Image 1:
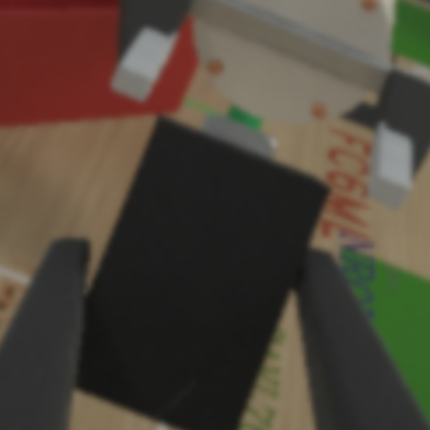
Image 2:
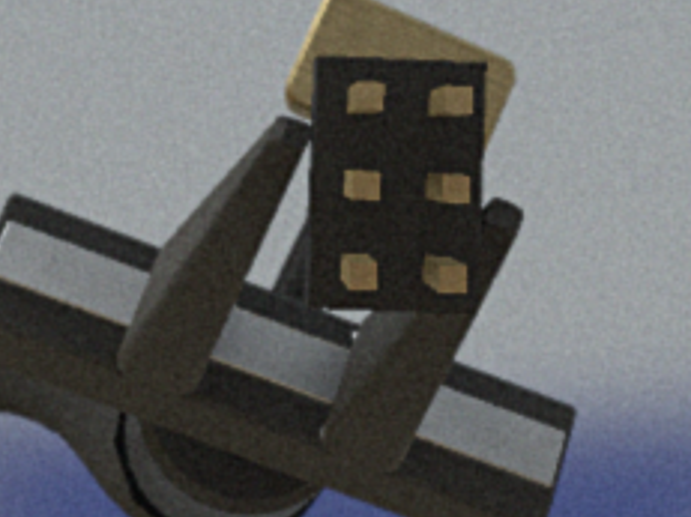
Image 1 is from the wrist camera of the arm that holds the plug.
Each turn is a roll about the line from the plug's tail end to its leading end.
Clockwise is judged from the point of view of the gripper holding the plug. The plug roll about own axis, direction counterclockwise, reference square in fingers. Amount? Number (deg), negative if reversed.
-19
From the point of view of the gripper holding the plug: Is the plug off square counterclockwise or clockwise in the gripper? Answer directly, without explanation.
Clockwise
